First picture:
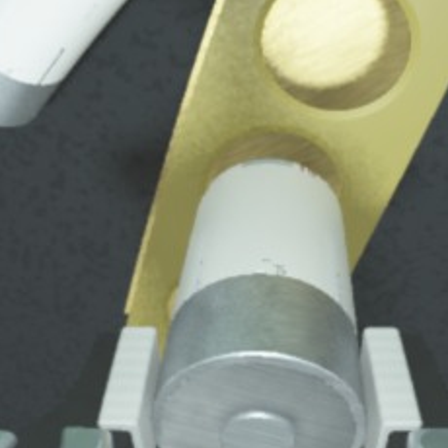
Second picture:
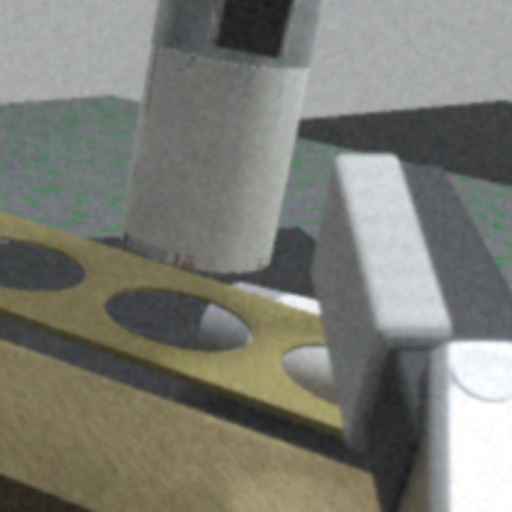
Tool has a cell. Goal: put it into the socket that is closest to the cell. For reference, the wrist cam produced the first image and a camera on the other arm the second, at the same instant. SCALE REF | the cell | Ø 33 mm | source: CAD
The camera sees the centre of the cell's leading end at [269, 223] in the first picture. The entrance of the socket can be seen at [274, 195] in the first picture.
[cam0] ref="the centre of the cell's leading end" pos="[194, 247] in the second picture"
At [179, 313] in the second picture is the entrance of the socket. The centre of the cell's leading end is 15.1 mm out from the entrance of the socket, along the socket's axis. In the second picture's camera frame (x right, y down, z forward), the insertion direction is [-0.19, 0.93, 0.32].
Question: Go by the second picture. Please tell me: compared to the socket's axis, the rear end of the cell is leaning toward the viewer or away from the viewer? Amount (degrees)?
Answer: away, 2°
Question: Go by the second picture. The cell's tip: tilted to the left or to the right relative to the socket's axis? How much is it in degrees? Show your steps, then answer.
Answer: Tip at [194, 247]
30 mm back along its center line: [219, 112]
If it were straight, that would be at [224, 114]
The difference has a component of 5.5 px to the left
At about 4.8 px/mm, that's 5.5 / 4.8 = 1.1 mm
Its rear end leans asin(1.1 / 30) = 2° that way, so its tip points to the right
Answer: right, 2°
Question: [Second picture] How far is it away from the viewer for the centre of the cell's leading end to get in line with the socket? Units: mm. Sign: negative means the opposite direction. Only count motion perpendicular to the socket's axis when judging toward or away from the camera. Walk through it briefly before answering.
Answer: The second picture: tip at [194, 247], socket at [179, 313]
The first picture: tip at [269, 223], socket at [274, 195]
Let g be the gap along the axis, d the offset away from the second picture's camera, and s the offset to the right in the second picture
s ≈ 0.0 mm
In the second picture it looks 14.6 mm out along the axis: 0.93 g + 0.37 d = 14.6
In the first picture it looks -1.5 mm across the axis (right is positive): -0.99 d + 0.13 s = -1.5
Solving: g = 15.1 mm, d = 1.5 mm
Answer: -1.5
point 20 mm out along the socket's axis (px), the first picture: [276, 234]
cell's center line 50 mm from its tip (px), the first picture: [260, 382]
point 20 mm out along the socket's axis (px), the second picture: [198, 229]
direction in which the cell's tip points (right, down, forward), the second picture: [-0.16, 0.95, 0.28]
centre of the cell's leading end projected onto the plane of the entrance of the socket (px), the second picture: [179, 311]
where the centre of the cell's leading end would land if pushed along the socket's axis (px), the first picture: [268, 194]
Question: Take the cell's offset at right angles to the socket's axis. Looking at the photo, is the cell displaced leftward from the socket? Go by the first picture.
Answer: Yes
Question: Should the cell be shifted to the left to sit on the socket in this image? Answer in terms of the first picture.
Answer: No
